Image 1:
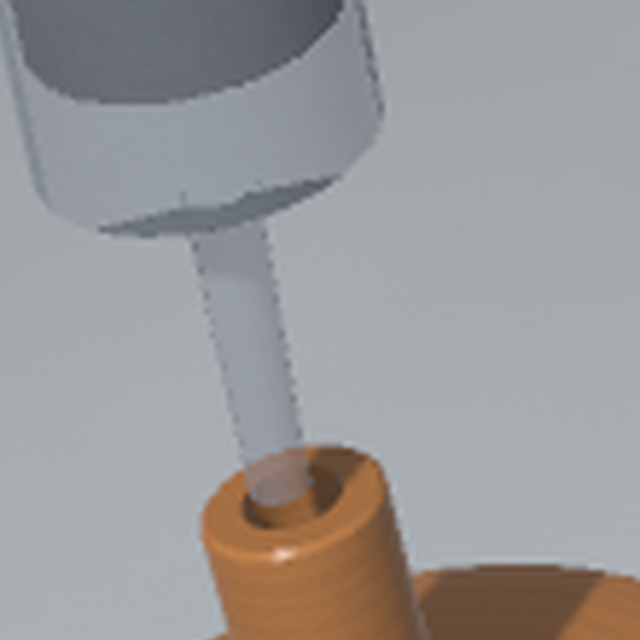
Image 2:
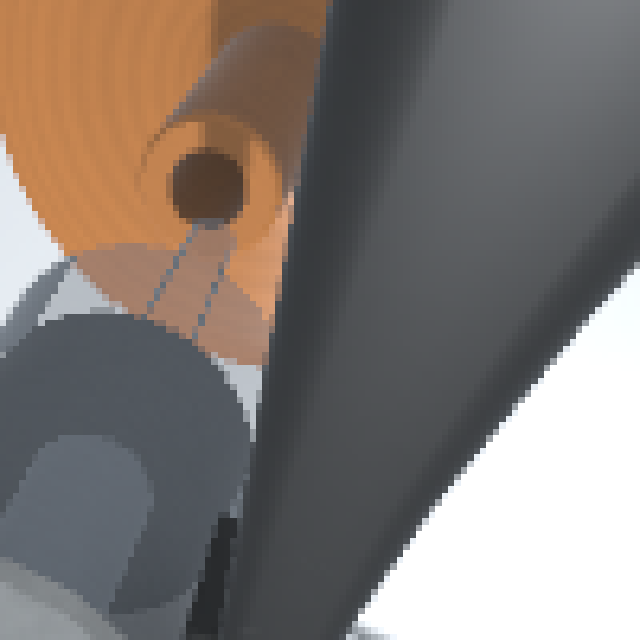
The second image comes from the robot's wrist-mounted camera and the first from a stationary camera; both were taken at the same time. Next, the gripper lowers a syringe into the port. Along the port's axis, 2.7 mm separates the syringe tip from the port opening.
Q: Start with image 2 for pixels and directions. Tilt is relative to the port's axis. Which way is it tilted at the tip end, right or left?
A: left
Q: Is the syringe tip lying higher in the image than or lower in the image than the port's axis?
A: Lower
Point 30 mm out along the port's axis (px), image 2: [83, 369]
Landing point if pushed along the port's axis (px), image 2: [221, 225]
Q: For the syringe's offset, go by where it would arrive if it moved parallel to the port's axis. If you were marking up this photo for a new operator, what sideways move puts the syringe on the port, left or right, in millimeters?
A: Left, 1 mm
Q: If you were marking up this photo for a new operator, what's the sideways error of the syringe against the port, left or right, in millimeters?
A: Right, 1 mm
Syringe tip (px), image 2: [212, 239]
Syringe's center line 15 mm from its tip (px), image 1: [235, 266]
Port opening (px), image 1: [292, 497]
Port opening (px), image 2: [207, 189]
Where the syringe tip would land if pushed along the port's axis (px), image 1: [290, 526]
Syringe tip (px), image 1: [280, 487]
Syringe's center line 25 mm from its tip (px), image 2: [134, 398]
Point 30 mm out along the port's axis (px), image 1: [172, 48]
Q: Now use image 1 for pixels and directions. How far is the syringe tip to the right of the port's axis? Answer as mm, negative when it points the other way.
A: 0
